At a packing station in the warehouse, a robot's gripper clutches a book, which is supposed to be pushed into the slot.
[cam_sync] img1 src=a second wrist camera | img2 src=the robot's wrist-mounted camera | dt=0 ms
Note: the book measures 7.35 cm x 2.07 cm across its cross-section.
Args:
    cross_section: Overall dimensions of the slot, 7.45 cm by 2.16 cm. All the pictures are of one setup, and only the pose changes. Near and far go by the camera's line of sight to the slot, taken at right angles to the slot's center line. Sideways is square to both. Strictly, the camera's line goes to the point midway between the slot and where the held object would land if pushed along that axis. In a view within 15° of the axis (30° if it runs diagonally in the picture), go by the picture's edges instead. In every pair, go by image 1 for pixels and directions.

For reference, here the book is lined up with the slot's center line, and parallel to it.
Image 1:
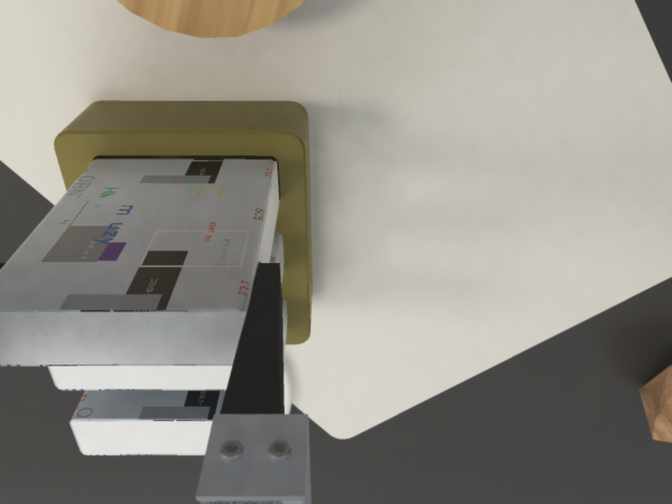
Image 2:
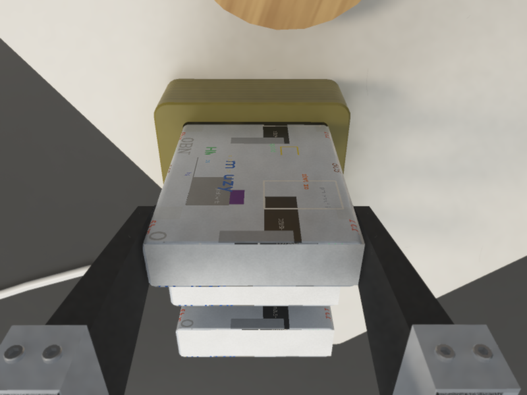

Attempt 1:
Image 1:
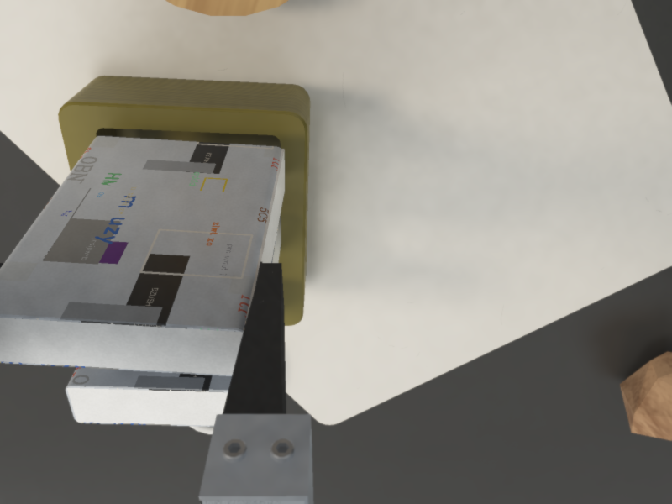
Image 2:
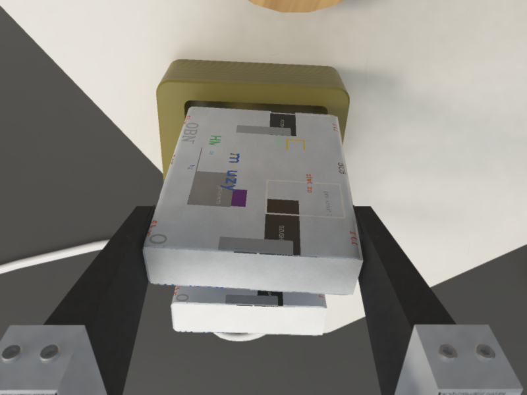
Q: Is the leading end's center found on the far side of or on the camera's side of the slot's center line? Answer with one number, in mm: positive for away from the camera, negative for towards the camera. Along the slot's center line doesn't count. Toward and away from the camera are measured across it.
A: -3

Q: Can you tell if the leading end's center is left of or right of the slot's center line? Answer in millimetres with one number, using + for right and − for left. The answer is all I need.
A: 2

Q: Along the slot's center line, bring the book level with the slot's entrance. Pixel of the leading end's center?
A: (197, 152)

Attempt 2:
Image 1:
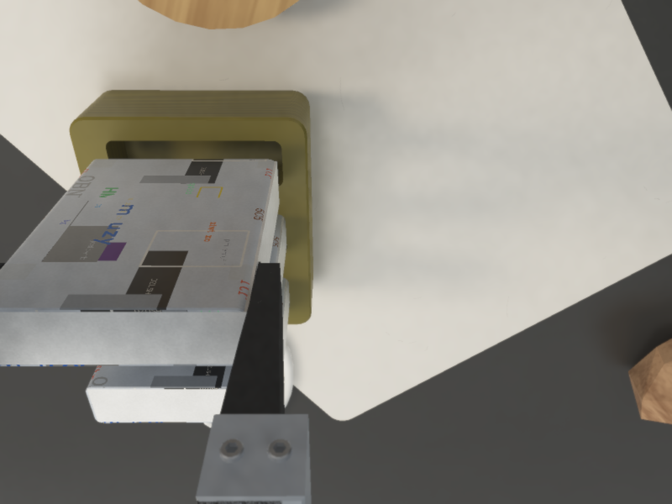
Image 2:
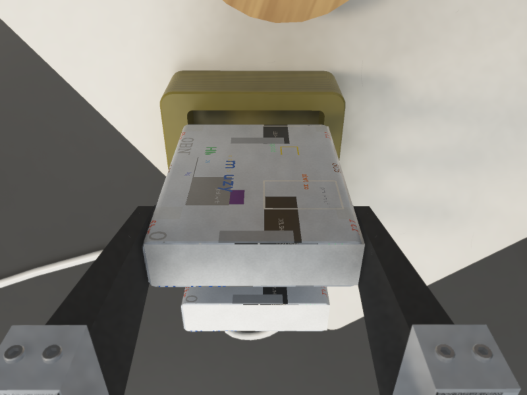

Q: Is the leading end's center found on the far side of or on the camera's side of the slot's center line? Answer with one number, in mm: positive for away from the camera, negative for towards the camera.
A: 0

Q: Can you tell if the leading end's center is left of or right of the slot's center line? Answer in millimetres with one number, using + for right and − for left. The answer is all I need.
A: 0

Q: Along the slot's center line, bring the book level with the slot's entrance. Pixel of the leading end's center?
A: (196, 163)
